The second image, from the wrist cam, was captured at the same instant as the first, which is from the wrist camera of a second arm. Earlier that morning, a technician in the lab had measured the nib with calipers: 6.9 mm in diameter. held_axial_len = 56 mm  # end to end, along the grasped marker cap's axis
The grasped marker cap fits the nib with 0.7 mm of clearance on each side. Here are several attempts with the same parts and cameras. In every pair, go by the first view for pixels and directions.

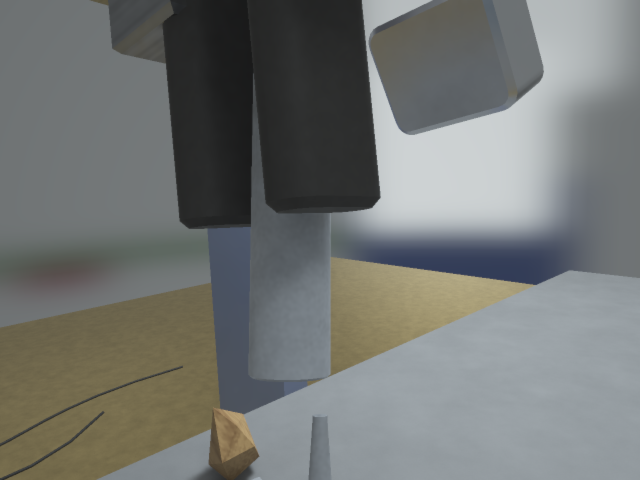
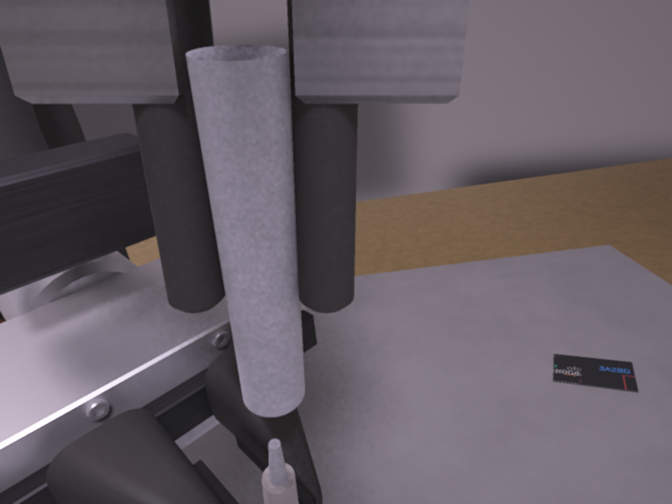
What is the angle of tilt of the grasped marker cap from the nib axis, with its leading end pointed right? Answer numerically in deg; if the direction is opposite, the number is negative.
0
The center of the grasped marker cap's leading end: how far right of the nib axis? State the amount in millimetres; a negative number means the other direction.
-4.2
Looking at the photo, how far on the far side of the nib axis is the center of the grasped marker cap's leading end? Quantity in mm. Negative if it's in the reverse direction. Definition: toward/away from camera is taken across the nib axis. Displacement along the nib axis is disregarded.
-4.4

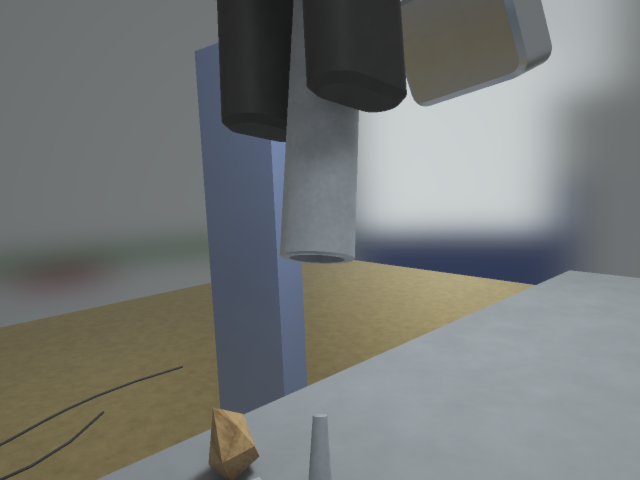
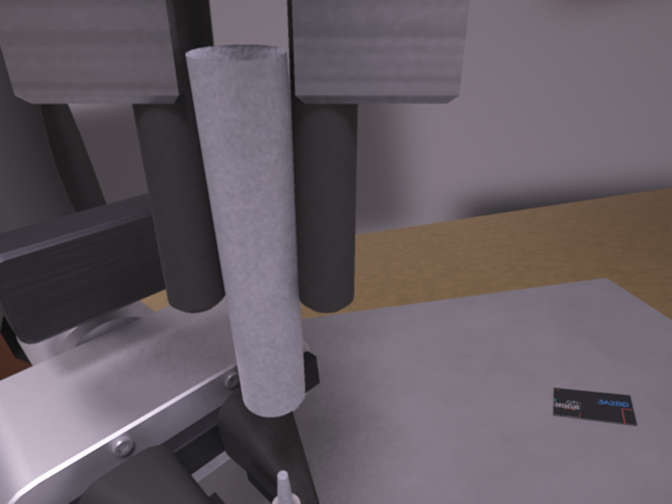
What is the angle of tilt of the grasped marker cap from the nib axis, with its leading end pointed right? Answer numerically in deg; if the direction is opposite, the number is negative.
-2
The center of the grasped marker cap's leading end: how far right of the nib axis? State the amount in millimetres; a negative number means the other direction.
-0.4
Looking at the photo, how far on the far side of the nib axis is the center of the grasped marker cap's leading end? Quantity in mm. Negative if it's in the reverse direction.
-0.4

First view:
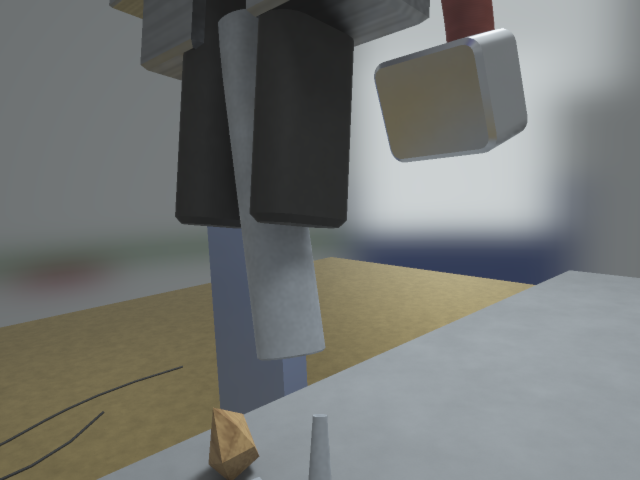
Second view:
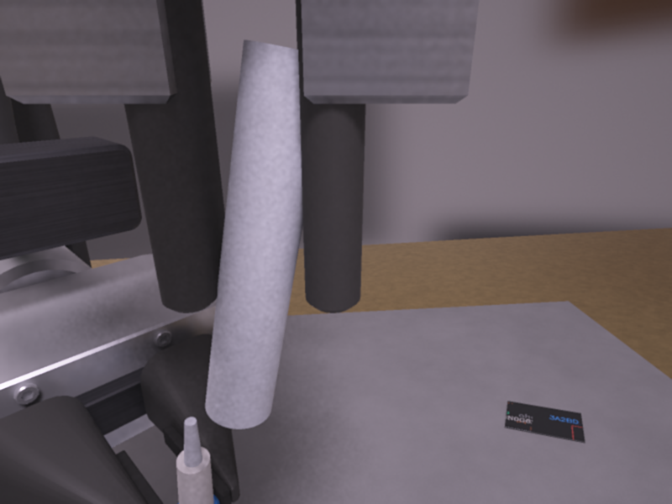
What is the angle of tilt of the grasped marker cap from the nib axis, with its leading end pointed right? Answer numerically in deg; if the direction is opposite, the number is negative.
8
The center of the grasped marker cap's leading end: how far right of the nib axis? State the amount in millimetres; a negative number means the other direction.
-4.3
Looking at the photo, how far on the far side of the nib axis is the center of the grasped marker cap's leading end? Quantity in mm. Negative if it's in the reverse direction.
8.7

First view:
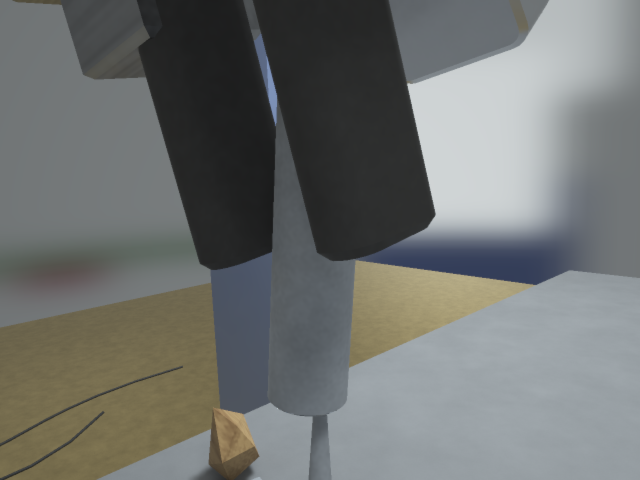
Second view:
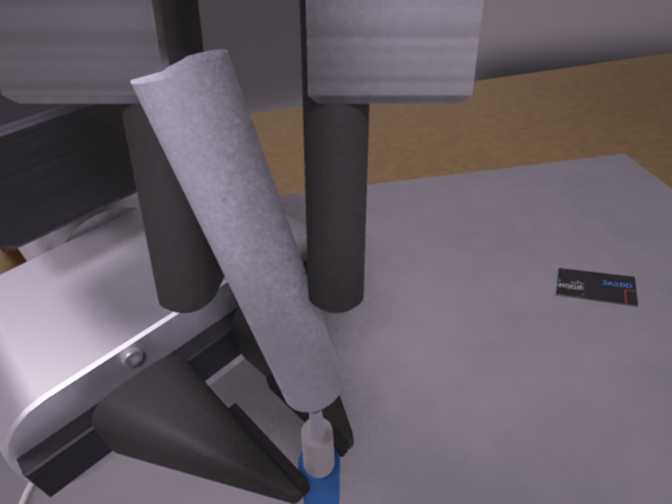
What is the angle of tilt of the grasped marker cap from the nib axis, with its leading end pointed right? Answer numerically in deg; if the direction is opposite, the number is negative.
-3
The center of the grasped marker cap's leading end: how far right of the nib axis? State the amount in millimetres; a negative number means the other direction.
-1.8
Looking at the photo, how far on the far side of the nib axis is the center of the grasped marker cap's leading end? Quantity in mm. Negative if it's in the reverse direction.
-2.0

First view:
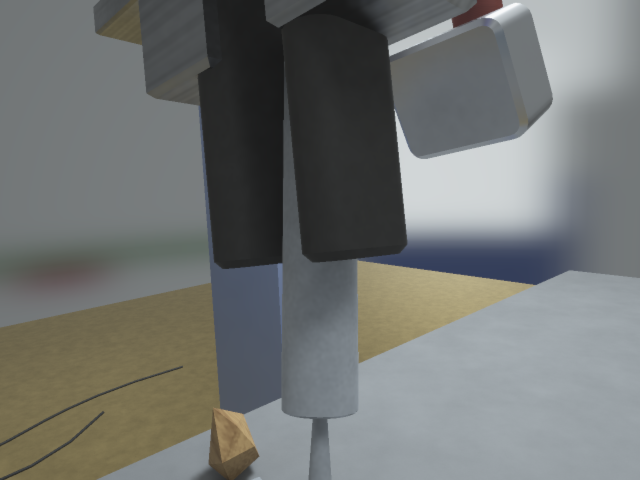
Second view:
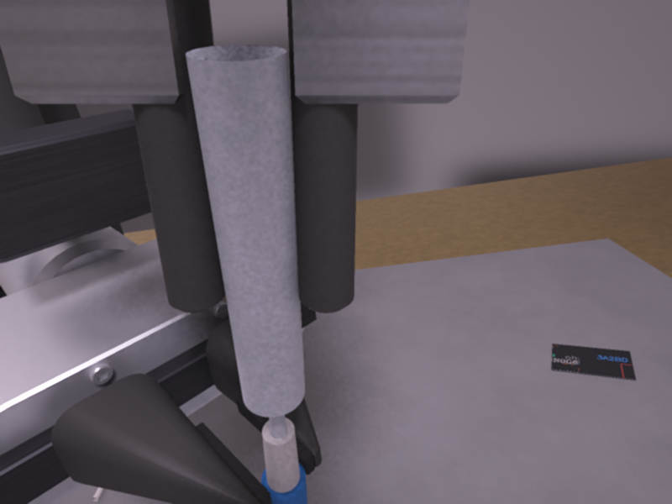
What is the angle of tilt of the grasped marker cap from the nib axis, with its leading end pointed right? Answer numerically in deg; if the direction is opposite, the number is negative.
0
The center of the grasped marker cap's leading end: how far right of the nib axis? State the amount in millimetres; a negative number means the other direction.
0.0
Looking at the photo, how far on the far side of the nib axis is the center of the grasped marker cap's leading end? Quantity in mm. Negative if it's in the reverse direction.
0.0

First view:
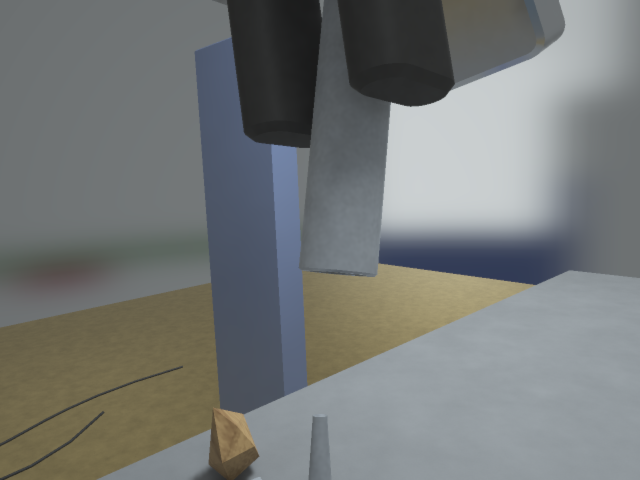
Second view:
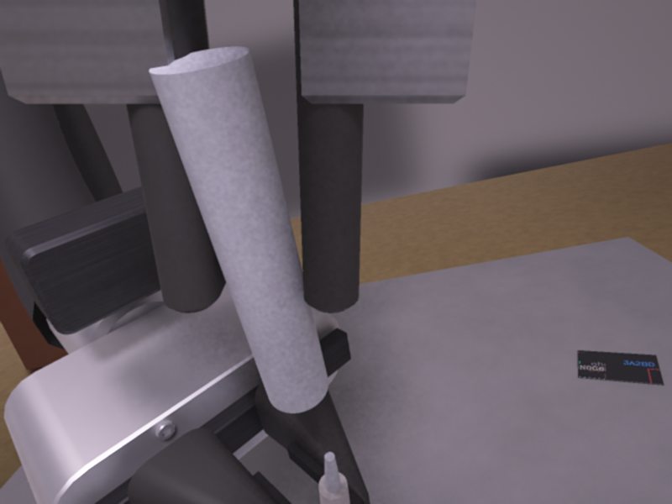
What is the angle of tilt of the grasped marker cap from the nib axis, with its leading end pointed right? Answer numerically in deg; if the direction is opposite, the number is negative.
-5
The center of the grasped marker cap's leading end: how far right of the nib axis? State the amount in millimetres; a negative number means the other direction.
2.5
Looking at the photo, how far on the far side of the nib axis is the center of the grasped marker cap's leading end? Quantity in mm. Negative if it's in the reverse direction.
-3.3
